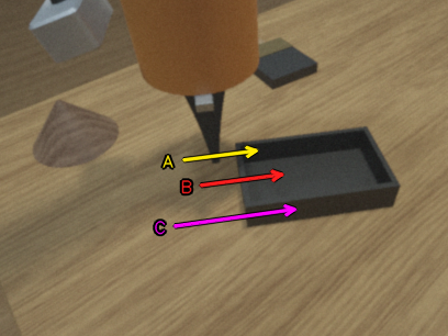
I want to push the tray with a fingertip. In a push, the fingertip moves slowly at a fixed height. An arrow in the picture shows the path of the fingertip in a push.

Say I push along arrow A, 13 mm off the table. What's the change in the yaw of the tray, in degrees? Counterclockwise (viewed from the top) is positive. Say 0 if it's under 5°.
-8
